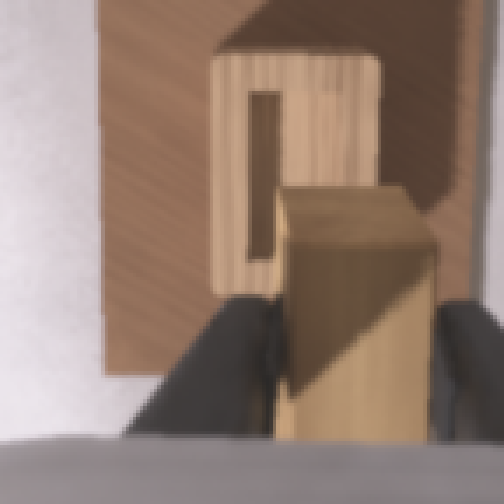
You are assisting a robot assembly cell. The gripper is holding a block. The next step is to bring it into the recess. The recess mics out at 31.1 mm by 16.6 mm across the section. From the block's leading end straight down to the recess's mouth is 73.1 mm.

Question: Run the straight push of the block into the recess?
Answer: Yes. It's lined up and straight, so slide it straight in.
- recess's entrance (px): [294, 177]
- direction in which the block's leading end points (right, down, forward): [-0.07, -0.23, 0.97]
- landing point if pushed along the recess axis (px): [296, 178]
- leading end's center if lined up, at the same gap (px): [333, 299]
